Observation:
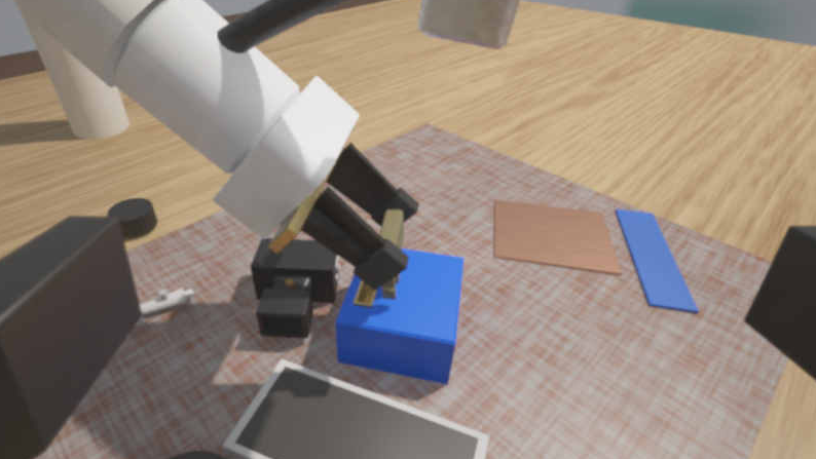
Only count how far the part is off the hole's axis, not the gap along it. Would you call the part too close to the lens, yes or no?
Yes
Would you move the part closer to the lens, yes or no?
No
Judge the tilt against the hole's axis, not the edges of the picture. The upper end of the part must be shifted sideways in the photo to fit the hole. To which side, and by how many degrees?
Right, 5°
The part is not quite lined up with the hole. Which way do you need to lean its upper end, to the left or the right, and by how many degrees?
To the right, 5°
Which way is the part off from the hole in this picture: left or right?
right
